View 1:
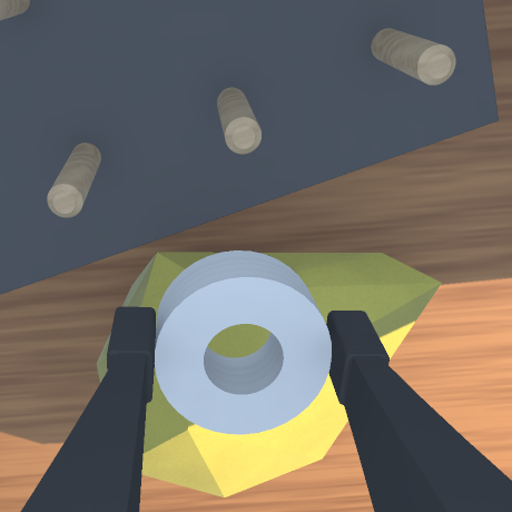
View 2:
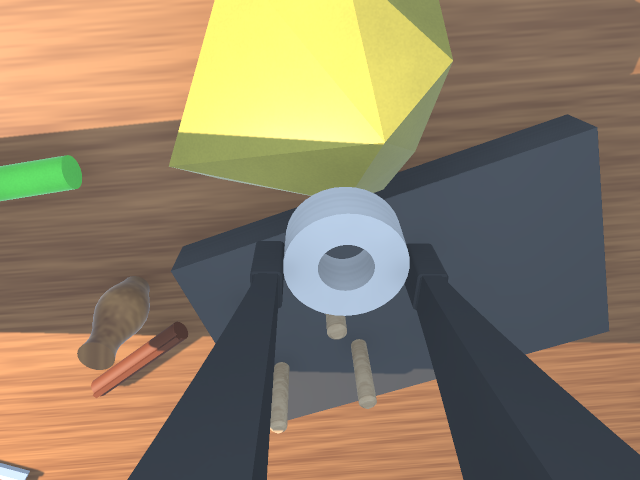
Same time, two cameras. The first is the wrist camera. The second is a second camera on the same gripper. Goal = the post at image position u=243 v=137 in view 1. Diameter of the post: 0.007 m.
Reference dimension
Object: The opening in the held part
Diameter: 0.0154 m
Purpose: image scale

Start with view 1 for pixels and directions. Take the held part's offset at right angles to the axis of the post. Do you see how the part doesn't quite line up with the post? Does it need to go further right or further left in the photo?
It needs to go further right.
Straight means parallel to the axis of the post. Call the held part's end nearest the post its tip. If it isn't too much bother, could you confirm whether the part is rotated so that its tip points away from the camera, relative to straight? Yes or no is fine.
Yes
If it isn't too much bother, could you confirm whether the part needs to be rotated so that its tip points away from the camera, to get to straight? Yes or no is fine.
No
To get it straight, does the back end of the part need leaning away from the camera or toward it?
Away from the camera
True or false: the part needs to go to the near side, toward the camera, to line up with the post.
True
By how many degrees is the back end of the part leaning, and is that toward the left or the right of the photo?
2°, toward the right.
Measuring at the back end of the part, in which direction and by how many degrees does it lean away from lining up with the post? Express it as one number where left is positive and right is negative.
-2°
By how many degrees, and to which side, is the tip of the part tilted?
2° to the left
